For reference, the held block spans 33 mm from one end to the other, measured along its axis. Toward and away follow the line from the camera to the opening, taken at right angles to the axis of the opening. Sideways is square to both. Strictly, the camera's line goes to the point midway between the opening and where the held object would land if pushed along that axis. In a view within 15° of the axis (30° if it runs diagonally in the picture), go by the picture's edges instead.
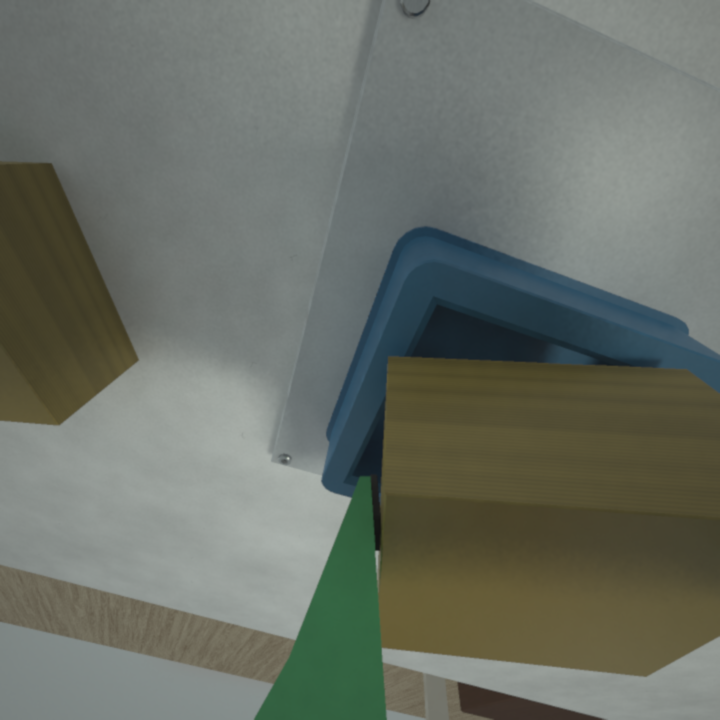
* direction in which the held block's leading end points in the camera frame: [0.08, -0.55, 0.83]
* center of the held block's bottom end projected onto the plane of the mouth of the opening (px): (494, 447)
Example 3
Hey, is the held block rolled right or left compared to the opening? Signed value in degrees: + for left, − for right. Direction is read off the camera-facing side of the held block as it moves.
18
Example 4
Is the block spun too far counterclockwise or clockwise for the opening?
Counterclockwise
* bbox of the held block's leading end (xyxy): [379, 355, 685, 528]
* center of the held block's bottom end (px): (497, 457)
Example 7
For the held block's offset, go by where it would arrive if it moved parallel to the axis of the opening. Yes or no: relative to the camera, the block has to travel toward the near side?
Yes
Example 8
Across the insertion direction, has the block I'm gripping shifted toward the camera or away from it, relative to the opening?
It has shifted away from the camera.
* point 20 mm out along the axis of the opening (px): (518, 517)
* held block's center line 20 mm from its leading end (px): (524, 535)
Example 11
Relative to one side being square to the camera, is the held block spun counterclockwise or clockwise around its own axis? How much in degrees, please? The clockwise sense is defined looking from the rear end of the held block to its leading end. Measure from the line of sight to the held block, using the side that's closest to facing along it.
clockwise, 25 degrees
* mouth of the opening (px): (494, 445)
